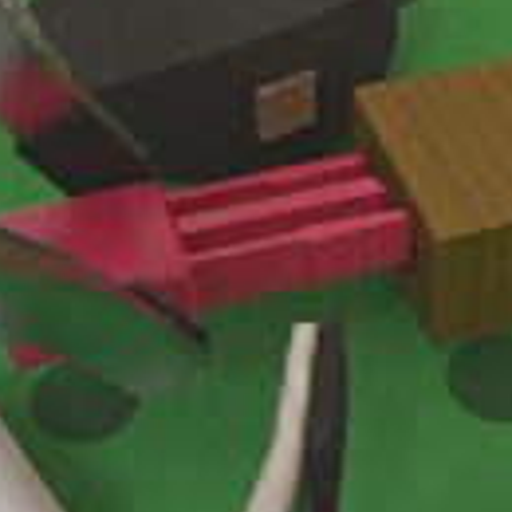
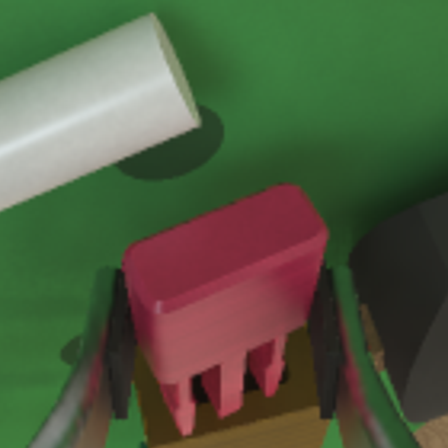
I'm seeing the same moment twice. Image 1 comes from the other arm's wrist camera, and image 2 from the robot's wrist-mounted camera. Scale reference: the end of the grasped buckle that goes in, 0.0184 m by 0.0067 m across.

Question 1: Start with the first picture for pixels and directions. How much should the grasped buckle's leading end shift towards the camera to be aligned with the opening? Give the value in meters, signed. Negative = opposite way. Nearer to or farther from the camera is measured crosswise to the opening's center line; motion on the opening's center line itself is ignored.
-0.0048

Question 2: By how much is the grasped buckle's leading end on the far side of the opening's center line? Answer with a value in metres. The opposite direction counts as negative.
-0.0048

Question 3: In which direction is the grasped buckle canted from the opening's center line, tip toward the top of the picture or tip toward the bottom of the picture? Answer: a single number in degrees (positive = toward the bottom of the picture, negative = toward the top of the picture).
1

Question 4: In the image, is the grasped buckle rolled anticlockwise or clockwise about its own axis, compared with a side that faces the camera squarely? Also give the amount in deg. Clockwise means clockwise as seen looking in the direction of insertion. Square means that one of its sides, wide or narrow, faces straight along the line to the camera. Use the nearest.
clockwise, 33°

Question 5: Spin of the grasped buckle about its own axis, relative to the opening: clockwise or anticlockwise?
anticlockwise

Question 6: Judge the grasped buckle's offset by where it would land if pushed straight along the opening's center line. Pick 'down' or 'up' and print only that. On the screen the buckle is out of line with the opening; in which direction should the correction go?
down

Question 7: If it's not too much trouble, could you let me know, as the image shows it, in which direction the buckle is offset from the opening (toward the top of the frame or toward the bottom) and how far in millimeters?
Toward the top of the frame, 1.2 mm

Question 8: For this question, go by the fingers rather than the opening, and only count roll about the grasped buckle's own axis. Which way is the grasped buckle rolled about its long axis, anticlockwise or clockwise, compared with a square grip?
anticlockwise
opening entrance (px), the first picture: (389, 214)
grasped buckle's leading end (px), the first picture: (383, 206)
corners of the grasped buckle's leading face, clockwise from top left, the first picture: (360, 153), (406, 216), (406, 262), (361, 197)
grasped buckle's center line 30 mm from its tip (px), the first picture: (148, 256)
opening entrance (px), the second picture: (228, 374)
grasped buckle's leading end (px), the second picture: (220, 396)
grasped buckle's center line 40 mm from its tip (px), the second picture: (225, 278)
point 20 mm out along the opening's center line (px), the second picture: (230, 317)
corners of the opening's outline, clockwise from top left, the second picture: (165, 366), (278, 339), (292, 381), (176, 410)
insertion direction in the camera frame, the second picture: [-0.01, 0.49, 0.87]
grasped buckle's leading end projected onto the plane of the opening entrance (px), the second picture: (220, 401)
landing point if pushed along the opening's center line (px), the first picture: (397, 202)
